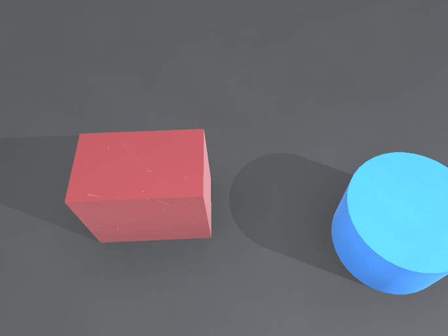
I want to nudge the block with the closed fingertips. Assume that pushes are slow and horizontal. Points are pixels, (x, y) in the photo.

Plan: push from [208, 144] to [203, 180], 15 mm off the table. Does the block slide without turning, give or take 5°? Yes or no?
No
